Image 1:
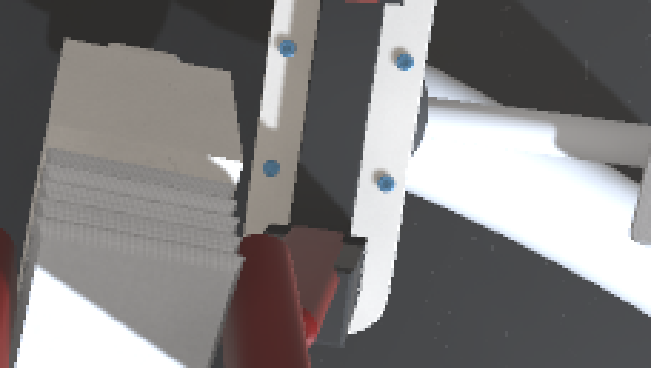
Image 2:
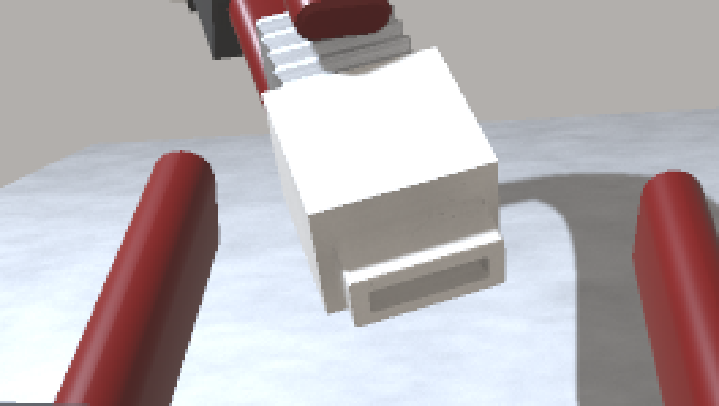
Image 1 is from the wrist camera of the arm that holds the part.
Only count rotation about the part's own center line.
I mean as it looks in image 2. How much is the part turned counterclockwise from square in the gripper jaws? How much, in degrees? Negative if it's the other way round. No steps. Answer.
9.8
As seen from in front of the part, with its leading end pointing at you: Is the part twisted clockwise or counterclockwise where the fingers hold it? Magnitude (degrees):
counterclockwise, 9.8°
